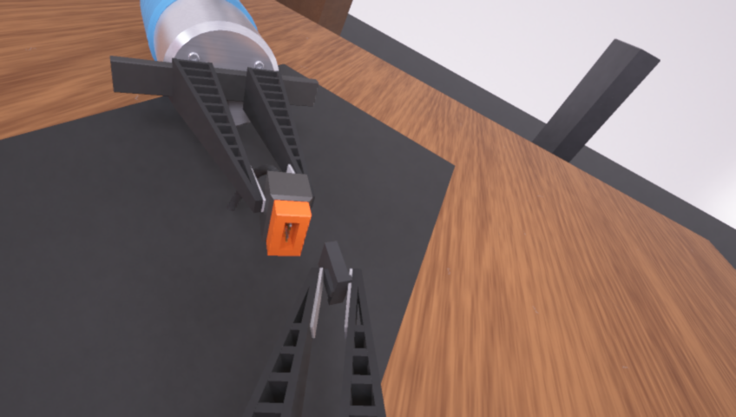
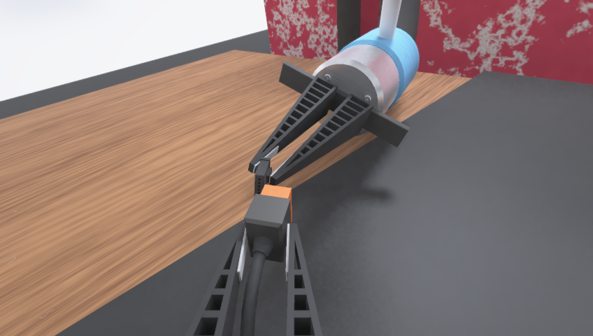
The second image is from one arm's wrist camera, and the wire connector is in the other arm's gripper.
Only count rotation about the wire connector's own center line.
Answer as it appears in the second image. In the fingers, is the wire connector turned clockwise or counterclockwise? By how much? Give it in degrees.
counterclockwise, 16°
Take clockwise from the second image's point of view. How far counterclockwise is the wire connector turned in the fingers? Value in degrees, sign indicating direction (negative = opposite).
+16
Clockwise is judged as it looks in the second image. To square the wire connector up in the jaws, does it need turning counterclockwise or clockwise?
clockwise
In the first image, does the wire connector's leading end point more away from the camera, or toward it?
away
